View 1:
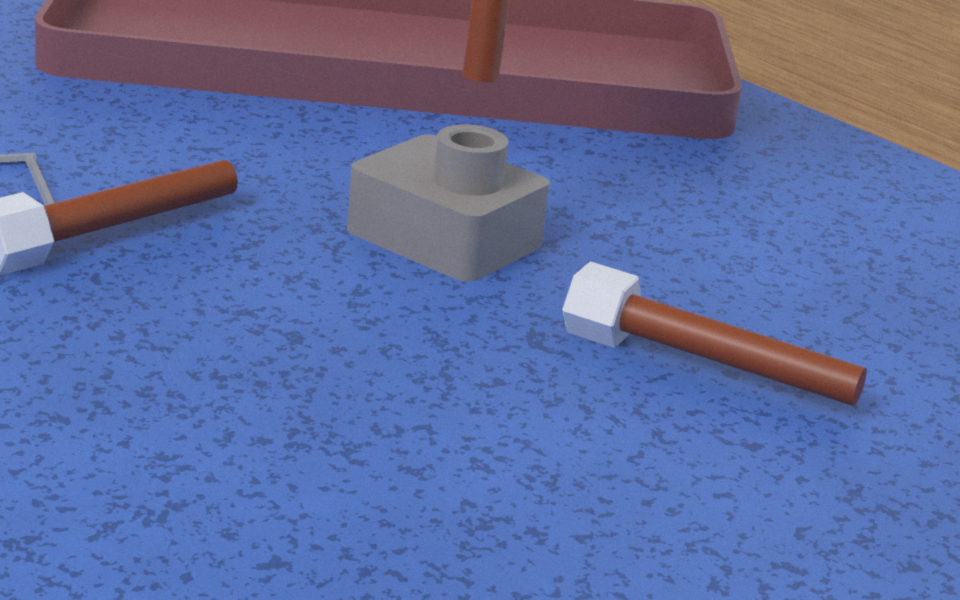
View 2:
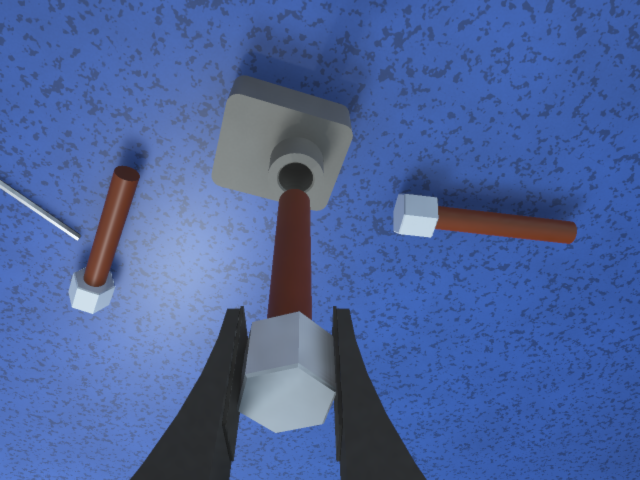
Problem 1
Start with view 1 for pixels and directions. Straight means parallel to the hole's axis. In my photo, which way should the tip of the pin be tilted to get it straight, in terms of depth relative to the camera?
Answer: Away from the camera

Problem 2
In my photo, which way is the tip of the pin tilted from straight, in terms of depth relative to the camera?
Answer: Toward the camera

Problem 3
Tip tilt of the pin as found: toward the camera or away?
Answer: As found, the tip is tilted 4° toward the camera.

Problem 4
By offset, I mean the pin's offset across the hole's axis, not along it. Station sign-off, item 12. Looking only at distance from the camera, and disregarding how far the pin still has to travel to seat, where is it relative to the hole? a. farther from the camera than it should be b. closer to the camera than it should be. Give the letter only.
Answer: a

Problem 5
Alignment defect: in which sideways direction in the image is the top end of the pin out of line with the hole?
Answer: Right

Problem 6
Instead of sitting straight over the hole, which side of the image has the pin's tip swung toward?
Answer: Left

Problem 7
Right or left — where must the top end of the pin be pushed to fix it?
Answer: It must be pushed to the left.
